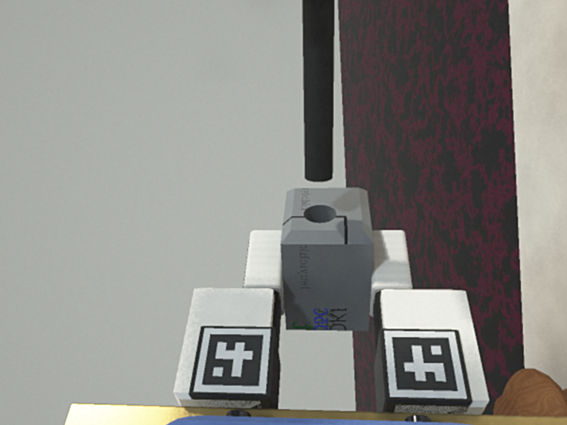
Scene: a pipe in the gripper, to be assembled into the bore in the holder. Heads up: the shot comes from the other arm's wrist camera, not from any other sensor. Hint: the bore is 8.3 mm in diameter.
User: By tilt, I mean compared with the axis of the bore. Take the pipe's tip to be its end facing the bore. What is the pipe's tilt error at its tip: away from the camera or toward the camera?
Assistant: The tip is off by 10° toward the camera.
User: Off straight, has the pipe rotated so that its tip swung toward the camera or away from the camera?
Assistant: Toward the camera
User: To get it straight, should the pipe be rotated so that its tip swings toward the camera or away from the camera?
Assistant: Away from the camera
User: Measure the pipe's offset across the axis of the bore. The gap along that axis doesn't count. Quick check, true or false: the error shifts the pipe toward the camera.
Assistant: True
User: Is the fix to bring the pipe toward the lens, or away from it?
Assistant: Away from the lens, 3.3 mm.
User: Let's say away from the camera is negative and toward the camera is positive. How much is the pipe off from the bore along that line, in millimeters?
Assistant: +3.3 mm
